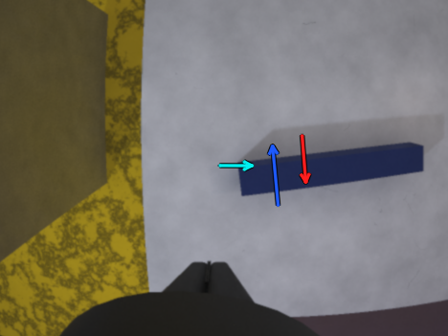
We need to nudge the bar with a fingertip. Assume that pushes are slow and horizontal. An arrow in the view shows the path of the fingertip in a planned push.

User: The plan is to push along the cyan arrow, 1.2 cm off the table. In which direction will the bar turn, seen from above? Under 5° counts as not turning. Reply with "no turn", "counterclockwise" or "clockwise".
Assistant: no turn
